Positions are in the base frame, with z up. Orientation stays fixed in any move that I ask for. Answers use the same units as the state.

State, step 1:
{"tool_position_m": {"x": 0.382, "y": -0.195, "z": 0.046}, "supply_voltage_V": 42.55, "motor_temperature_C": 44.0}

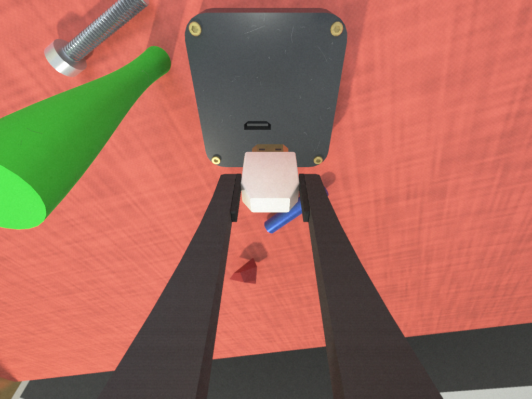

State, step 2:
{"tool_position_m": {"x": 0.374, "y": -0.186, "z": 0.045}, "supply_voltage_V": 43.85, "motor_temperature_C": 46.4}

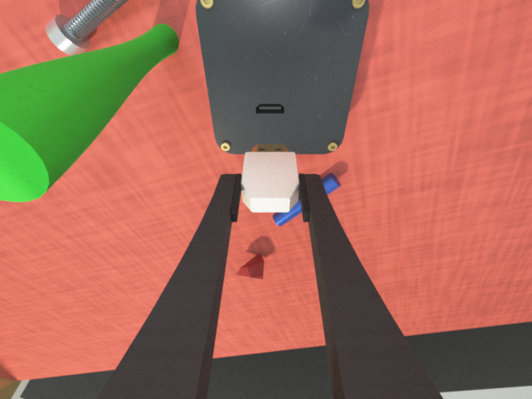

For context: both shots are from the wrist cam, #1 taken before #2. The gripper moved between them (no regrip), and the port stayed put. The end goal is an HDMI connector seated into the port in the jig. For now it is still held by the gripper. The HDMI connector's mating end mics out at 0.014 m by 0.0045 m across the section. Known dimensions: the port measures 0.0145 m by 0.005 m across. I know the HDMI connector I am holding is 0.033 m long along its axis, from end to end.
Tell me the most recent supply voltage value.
43.85 V
